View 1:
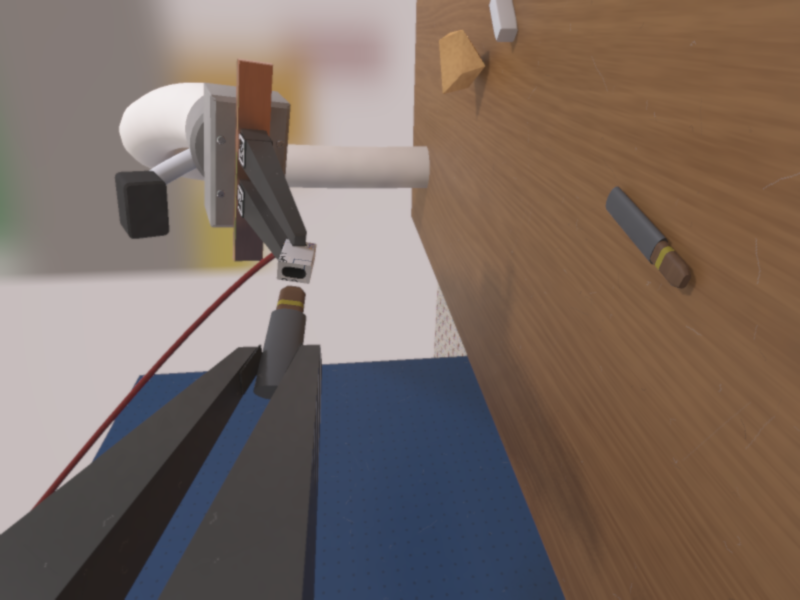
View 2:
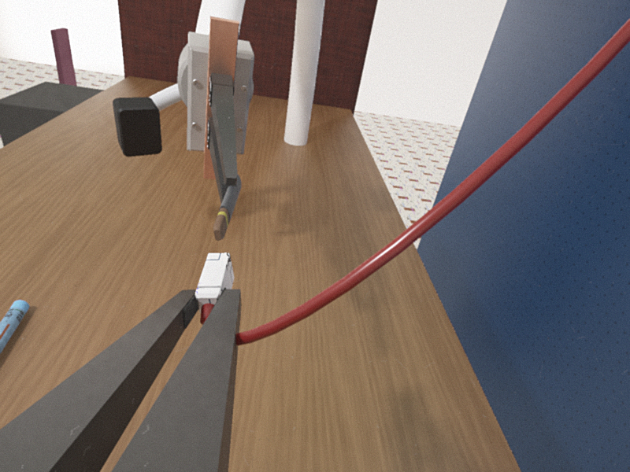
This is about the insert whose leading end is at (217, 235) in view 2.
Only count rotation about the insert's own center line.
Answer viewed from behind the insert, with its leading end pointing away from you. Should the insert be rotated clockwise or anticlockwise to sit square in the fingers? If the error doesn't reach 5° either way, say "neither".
anticlockwise
